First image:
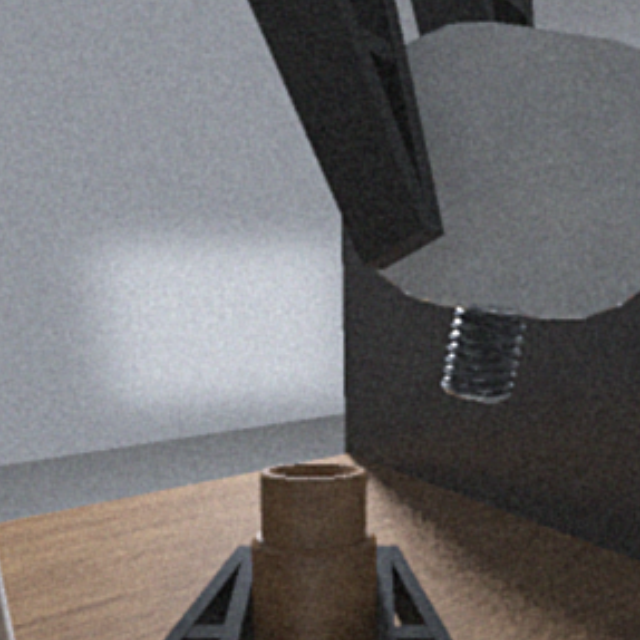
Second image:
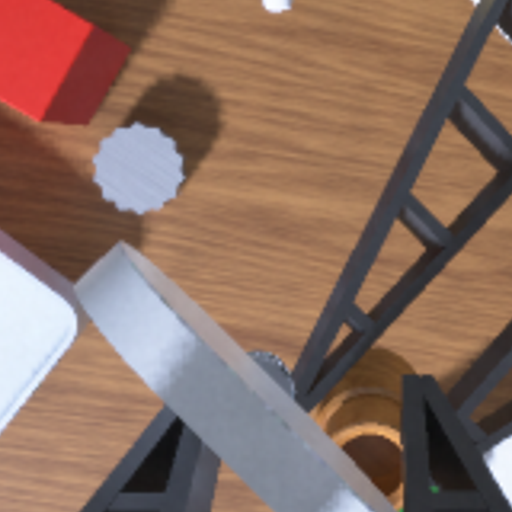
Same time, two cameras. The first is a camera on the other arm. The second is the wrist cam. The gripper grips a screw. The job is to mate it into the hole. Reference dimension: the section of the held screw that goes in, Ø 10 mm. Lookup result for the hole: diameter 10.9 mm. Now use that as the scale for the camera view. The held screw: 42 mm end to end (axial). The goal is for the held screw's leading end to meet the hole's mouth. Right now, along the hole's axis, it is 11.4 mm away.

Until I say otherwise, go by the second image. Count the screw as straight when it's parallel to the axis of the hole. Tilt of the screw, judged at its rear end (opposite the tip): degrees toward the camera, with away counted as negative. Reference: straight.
16°
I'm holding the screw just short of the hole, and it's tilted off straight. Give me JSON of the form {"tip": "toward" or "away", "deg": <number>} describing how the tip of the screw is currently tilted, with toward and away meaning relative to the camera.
{"tip": "away", "deg": 16}
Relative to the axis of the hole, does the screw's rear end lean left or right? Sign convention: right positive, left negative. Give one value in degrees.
4
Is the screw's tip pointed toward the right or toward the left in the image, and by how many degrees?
Toward the left, 4°
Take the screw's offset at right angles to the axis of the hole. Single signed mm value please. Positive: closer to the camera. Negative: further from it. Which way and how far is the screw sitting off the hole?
15.1
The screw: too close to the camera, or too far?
Too close
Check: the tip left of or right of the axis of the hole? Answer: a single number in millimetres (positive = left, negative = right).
17.6
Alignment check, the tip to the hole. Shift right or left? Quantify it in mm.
Right, 17.6 mm
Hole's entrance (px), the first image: (313, 470)
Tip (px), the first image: (475, 391)
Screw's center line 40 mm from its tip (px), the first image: (544, 55)
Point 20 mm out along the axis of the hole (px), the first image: (311, 329)
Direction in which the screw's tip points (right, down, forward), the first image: [-0.12, 0.90, 0.42]
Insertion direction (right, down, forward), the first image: [0.00, 0.99, 0.17]
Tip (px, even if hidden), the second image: (256, 387)
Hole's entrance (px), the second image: (370, 470)
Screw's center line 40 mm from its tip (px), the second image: (245, 429)
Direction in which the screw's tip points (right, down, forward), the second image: [-0.10, 0.05, 0.99]
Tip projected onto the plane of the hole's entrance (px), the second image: (265, 358)
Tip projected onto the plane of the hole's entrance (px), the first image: (473, 471)
